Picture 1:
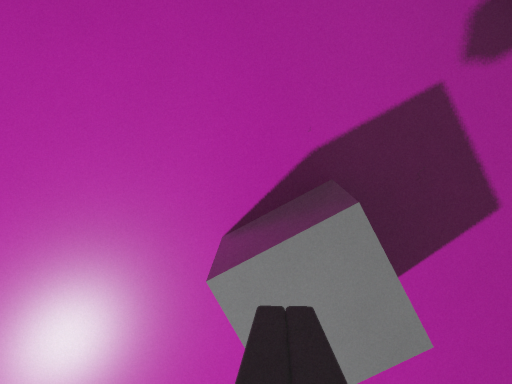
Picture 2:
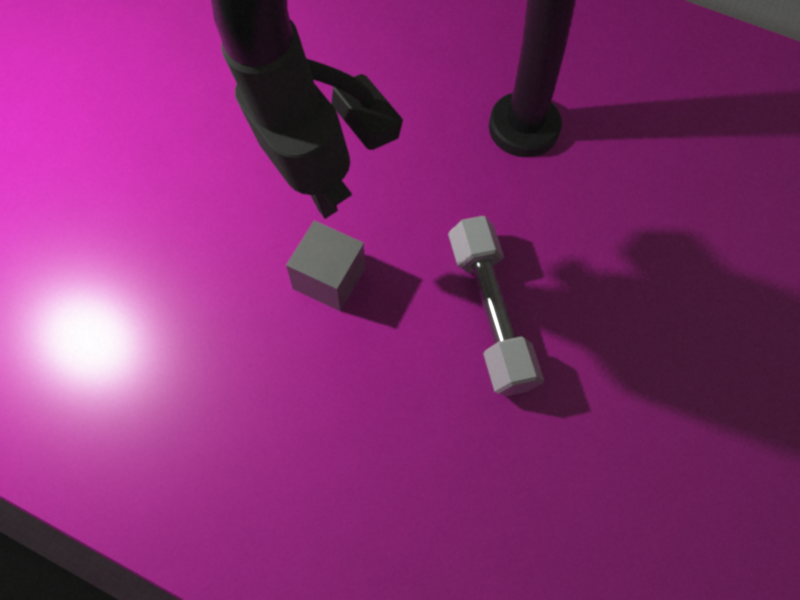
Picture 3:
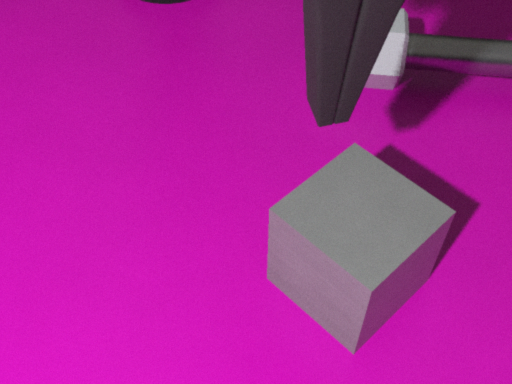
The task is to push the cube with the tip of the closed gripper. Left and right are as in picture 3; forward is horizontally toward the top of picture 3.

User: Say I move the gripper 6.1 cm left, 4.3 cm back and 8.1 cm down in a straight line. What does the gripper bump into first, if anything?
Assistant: Nothing
